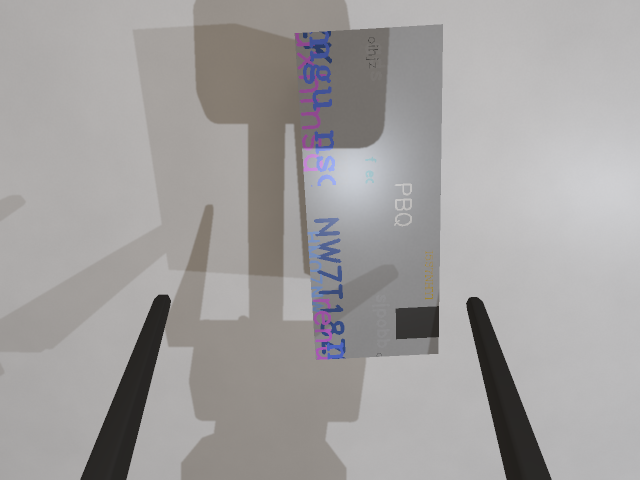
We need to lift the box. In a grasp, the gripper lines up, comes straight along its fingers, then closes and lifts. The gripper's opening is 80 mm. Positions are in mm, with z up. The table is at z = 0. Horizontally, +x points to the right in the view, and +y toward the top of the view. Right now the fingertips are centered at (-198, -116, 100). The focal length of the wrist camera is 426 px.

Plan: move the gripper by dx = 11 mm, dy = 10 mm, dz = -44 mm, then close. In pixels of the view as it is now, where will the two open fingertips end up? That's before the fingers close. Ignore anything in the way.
(239, 225) and (459, 227)

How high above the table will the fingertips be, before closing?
55 mm

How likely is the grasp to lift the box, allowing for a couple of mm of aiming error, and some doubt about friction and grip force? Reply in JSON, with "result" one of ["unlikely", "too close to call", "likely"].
{"result": "likely"}
